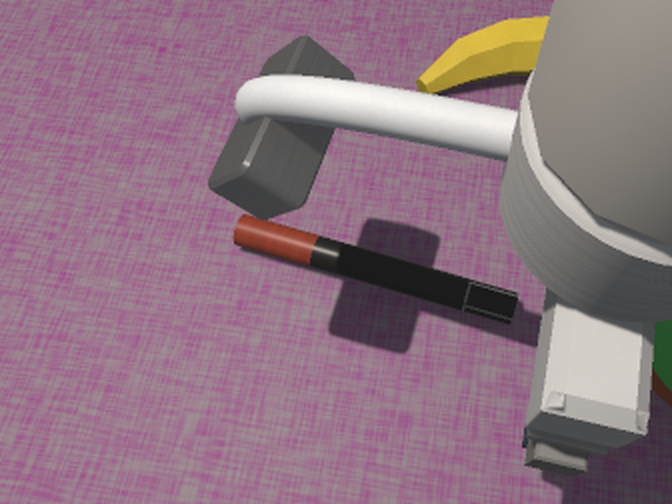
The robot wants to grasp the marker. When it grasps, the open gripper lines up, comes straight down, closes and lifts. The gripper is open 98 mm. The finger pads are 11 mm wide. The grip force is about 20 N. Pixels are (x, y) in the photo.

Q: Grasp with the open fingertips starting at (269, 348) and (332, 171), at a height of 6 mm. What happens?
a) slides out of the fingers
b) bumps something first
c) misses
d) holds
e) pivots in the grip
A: d
